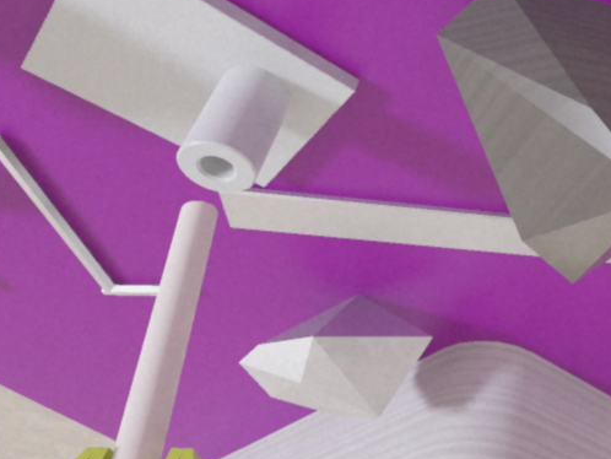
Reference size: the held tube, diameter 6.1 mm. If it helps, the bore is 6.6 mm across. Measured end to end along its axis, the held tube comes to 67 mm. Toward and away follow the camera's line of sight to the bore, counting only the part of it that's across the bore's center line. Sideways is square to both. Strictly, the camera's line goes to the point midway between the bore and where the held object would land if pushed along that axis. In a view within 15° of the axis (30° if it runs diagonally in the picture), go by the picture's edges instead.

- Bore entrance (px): [216, 168]
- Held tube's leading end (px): [199, 211]
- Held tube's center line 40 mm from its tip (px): [148, 414]
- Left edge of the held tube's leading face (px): [182, 207]
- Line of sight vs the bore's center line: 53°
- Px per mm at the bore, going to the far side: 3.1
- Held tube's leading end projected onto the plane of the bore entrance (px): [225, 163]

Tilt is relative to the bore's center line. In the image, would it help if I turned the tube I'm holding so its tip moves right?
Yes

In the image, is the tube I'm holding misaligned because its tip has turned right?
No

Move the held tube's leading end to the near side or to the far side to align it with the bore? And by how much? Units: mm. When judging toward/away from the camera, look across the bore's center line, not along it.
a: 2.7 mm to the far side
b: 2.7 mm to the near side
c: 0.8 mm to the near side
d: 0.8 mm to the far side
a

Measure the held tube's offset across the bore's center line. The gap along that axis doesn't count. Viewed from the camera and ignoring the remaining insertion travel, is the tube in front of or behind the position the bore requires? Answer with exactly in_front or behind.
in_front
